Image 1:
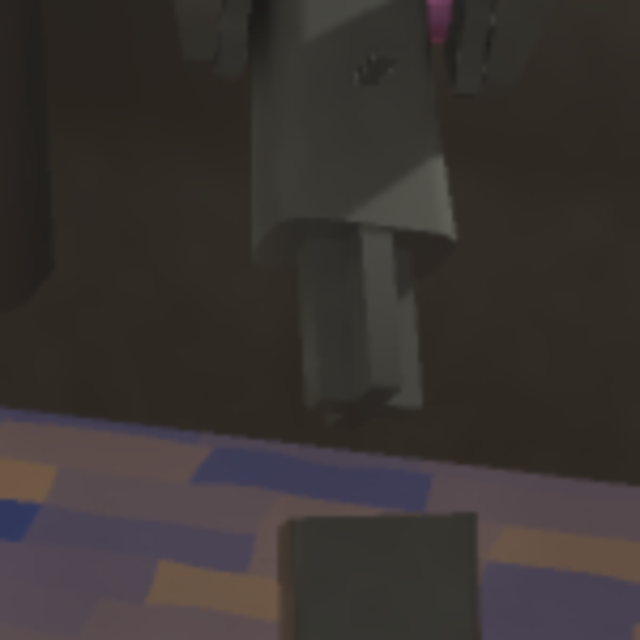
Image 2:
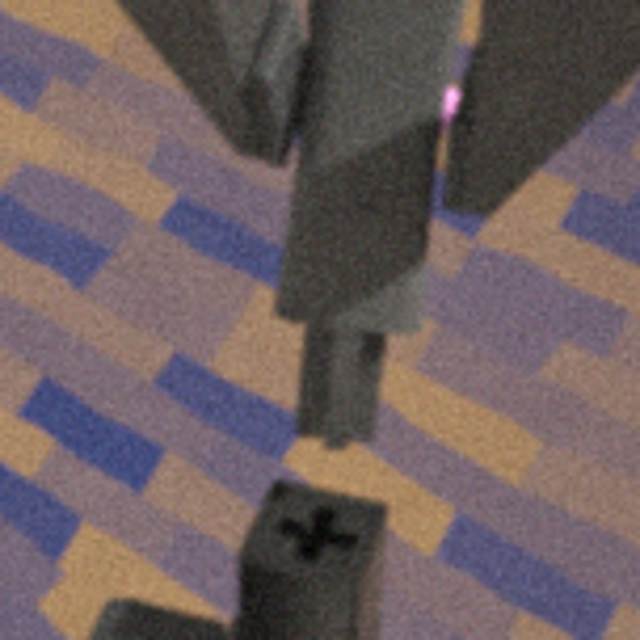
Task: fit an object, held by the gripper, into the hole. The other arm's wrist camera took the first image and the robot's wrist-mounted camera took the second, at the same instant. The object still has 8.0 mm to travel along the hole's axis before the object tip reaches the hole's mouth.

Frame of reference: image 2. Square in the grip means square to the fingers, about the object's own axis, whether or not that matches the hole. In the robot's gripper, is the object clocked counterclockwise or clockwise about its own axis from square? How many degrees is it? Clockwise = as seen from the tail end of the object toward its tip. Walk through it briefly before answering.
Across its tip, its midline runs from (293, 431) to (372, 439)
Square in the fingers, that would run from (294, 427) to (372, 443)
So it's rolled about 16° counterclockwise
So: counterclockwise, 16 deg
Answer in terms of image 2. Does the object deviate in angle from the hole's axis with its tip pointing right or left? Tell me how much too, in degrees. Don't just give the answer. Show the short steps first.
Tip at (333, 435)
30 mm back along its center line: (370, 129)
If it were straight, that would be at (342, 157)
The difference has a component of 28.3 px right
At about 11.43 px/mm, that's 28.3 / 11.43 = 2.5 mm
Its tail end leans asin(2.5 / 30) = 5° that way, so its tip points left
So: left, 5 deg
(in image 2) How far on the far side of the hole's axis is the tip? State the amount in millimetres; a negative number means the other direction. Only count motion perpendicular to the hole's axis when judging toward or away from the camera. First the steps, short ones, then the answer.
Image 2: tip at (333, 435), hole at (314, 530)
Image 1: tip at (364, 409), hole at (374, 520)
Let g be the gap along the axis, d the offset away from image 2's camera, and s the offset to the right in image 2
s ≈ 1.5 mm
In image 2 it looks 9.1 mm out along the axis: 0.73 g + 0.68 d - 0.01 s = 9.1
In image 1 it looks 7.7 mm out along the axis: 1.0 g - 0.05 d - 0.02 s = 7.7
Solving: g = 8.0 mm, d = 4.8 mm
So: 4.8
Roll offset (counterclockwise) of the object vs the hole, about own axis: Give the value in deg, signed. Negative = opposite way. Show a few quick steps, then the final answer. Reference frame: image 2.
Across its tip, its midline runs from (293, 431) to (372, 439)
Matched to the hole, that would run from (295, 427) to (371, 443)
So it's rolled about 18° counterclockwise
So: 18
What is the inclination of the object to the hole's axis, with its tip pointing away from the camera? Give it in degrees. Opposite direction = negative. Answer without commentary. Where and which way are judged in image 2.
-17
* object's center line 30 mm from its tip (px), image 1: (338, 28)
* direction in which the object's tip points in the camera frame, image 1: [0.02, 0.94, -0.33]
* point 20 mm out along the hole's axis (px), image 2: (318, 362)
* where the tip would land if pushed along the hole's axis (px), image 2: (330, 497)
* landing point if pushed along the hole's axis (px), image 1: (368, 524)
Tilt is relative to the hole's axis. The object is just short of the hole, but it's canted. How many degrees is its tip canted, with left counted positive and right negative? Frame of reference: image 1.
-2°
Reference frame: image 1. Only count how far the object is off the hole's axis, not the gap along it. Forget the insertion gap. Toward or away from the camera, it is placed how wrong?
Too far away from the camera
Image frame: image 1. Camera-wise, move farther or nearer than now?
Nearer
